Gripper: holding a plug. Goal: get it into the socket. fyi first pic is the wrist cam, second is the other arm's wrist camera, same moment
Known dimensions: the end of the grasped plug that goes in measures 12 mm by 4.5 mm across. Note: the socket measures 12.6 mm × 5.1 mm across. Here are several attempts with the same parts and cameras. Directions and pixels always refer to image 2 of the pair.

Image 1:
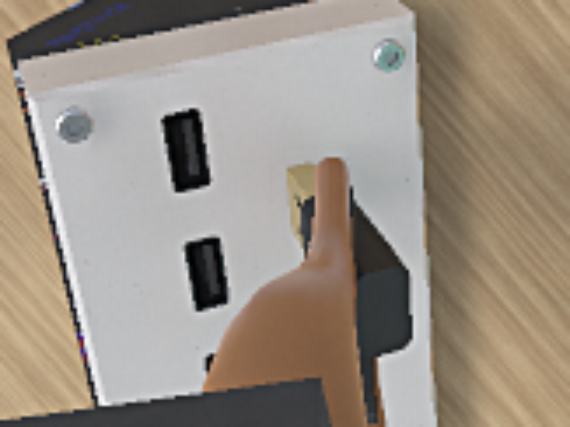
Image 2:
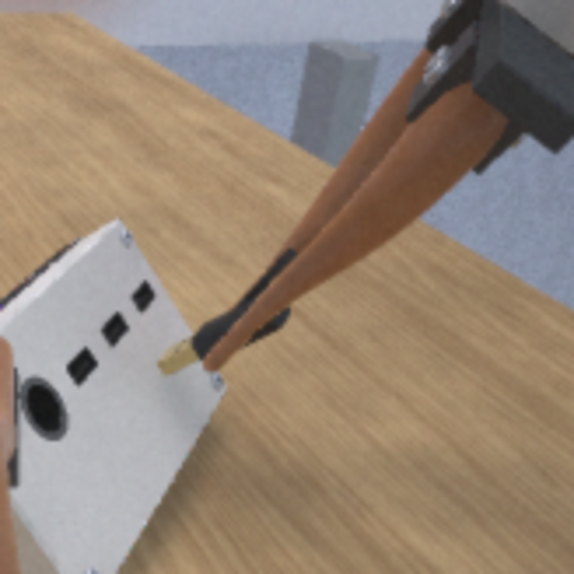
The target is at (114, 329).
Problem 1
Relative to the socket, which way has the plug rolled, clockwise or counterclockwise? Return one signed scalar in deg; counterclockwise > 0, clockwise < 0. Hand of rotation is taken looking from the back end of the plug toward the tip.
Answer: -1
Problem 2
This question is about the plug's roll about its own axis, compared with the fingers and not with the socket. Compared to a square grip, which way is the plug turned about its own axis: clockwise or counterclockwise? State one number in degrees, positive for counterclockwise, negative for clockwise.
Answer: -7
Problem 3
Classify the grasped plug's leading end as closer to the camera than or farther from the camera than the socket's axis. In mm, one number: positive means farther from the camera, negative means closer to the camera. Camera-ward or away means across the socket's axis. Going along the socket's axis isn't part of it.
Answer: 14.1
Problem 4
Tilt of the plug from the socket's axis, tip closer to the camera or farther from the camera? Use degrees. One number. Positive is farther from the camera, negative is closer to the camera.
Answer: 0
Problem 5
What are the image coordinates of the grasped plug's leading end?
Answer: (167, 361)
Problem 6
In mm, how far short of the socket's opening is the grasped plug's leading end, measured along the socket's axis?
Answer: 1.8 mm

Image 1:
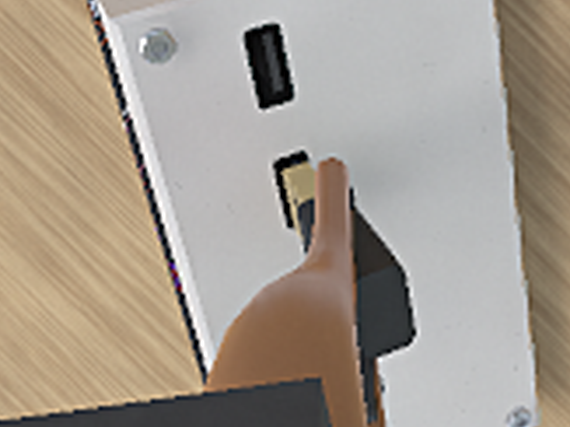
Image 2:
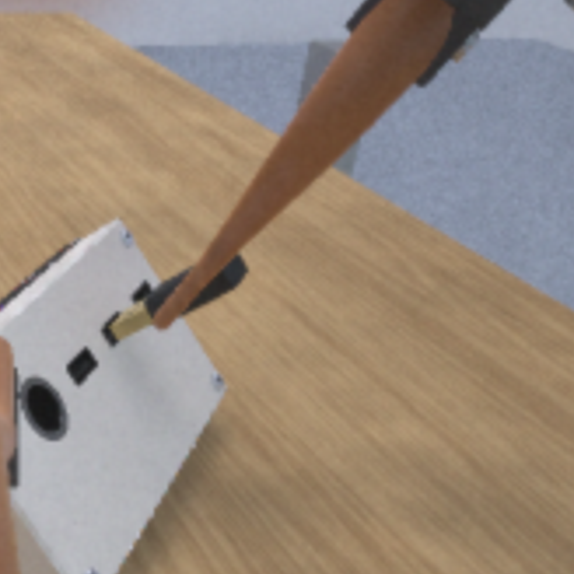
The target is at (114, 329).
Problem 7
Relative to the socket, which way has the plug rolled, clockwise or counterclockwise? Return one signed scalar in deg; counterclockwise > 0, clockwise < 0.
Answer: 0
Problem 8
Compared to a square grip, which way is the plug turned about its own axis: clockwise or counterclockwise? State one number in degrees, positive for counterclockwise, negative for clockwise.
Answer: 0
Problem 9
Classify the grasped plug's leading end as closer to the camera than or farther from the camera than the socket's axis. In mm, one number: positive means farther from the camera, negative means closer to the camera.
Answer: 0.0
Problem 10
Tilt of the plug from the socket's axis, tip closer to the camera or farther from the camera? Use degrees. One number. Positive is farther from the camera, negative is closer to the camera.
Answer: 0
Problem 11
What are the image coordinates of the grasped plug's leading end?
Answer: (121, 325)
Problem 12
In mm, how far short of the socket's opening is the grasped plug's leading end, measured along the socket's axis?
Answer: 2.3 mm

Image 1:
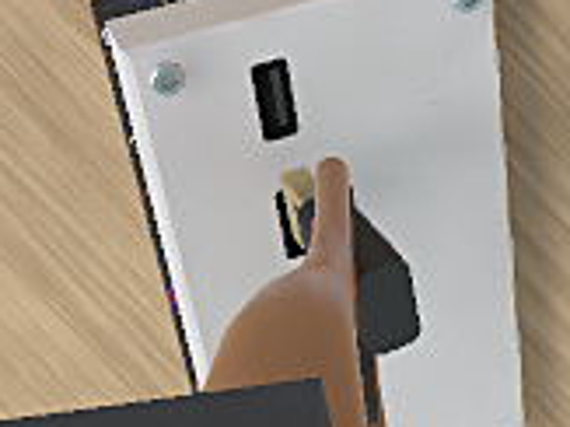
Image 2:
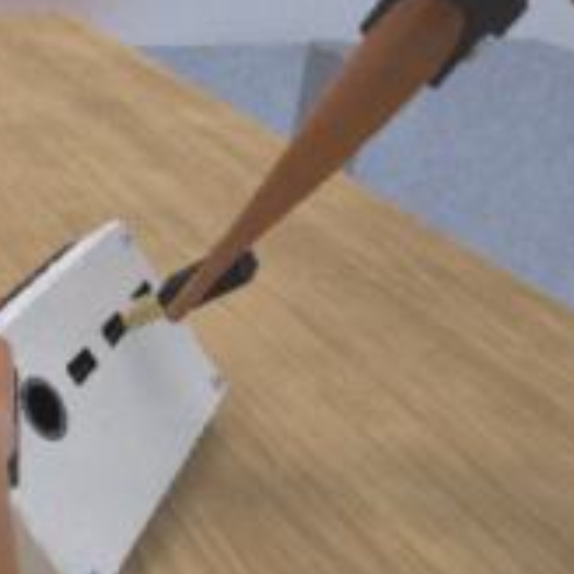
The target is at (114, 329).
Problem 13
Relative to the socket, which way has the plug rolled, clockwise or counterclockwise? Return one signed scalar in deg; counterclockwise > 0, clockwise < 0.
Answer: 2
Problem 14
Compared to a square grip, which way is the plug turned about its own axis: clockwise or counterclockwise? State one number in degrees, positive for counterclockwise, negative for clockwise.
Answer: 0
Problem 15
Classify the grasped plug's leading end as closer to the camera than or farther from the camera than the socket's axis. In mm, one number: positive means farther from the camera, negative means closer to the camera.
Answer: 5.4
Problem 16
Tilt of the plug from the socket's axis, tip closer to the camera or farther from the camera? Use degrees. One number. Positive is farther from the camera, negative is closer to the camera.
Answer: -2
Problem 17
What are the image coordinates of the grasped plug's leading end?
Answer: (131, 316)
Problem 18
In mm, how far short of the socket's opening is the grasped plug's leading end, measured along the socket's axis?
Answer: 3.0 mm
